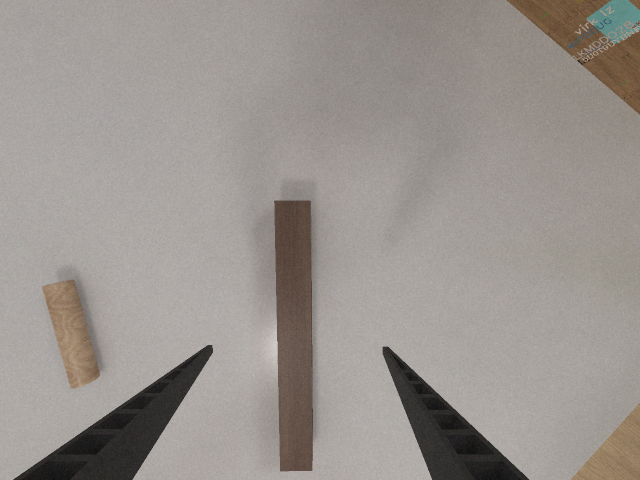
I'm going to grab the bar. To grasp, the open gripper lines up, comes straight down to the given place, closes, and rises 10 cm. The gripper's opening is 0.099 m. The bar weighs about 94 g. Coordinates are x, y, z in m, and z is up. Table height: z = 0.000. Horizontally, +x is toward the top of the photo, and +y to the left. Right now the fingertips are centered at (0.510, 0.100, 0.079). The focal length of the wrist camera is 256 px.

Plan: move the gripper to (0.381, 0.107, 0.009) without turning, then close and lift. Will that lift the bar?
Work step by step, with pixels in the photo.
Open fingertips: (241, 446) and (351, 446)
Their height above the table: 0.009 m
Way in: clear.
The fingers overlap it by 0.016 m from their tips.
Width at the pads: 0.027 m
Once gripped, the pads press on it head-on.
Weight: about 94 g
Center of mass: (295, 335), 0.106 m horizontally from the middle of where it's gripped
The pads can hold that.
Answer: Yes.
